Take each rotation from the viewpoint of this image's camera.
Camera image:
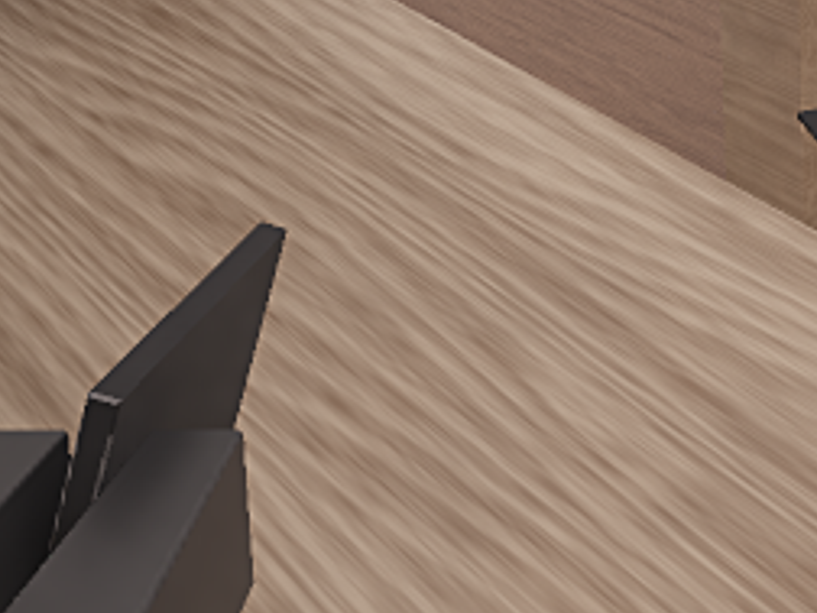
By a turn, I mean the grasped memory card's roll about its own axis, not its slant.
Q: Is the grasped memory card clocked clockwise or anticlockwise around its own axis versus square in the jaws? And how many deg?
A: Clockwise, 17 deg

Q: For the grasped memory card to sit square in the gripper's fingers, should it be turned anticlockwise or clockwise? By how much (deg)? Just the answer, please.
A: Anticlockwise, 17 deg
